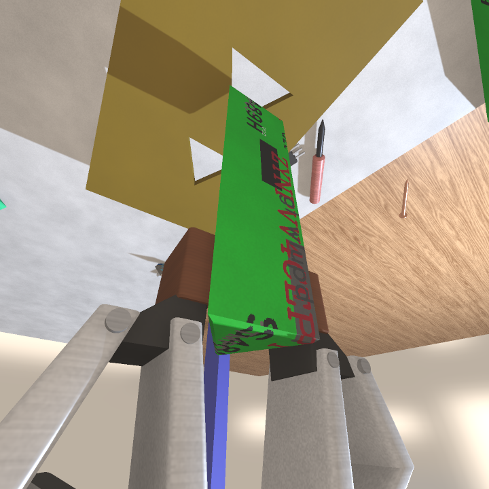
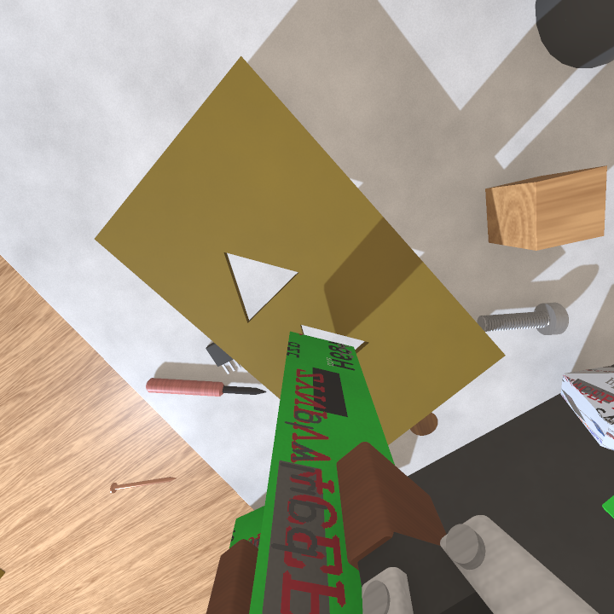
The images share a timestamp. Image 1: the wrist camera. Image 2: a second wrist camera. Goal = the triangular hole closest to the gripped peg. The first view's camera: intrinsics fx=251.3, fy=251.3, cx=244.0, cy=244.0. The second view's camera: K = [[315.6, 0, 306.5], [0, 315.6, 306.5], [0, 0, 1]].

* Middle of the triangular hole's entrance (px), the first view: (252, 92)
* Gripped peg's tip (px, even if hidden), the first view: (247, 118)
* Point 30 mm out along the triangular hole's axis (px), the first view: (253, 116)
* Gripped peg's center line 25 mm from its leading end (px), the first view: (247, 140)
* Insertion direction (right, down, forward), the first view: [0.01, -0.80, 0.60]
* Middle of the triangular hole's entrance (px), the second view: (329, 352)
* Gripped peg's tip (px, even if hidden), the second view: (317, 355)
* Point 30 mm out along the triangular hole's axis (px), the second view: (332, 375)
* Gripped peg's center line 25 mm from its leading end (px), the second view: (318, 376)
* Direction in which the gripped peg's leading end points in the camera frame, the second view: [0.00, -0.29, 0.96]
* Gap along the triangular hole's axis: 14.3 mm
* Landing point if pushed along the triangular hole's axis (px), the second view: (316, 345)
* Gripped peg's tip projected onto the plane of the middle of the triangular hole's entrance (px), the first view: (247, 107)

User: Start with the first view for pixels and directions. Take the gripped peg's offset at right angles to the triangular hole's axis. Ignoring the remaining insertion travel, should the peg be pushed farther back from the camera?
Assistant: No.

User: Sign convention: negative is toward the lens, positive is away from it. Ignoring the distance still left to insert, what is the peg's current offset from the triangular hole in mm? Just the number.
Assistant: 8.9

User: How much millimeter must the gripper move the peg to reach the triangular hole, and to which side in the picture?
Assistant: 3.2 mm to the right

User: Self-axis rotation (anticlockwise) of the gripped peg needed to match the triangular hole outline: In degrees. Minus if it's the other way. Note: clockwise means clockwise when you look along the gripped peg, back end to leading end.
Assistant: -0.7

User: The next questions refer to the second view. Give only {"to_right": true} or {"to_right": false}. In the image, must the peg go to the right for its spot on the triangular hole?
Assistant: {"to_right": true}

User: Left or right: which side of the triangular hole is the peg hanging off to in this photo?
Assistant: left
